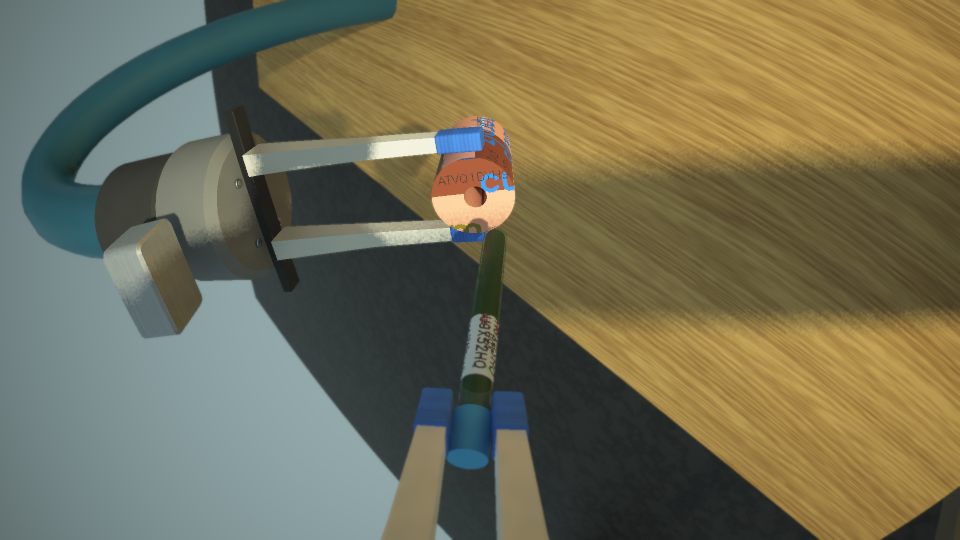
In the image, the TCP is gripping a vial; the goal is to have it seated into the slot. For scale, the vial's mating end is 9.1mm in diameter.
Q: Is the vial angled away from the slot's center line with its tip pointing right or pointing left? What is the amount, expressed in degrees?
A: Right, 4 degrees
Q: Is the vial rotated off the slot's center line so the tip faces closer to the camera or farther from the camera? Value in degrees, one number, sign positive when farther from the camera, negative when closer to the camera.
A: -7
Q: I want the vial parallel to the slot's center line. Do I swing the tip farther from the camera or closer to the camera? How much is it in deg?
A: Farther, 7 degrees
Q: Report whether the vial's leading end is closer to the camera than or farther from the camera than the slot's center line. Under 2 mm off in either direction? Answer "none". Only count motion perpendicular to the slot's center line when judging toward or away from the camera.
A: Farther
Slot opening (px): (475, 196)
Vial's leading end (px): (495, 235)
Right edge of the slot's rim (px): (486, 197)
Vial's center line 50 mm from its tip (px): (483, 329)
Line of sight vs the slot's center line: 25 degrees
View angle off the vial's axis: 36 degrees
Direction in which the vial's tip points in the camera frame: [0.10, -0.64, 0.76]
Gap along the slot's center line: 25.4 mm
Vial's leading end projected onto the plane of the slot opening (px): (495, 206)
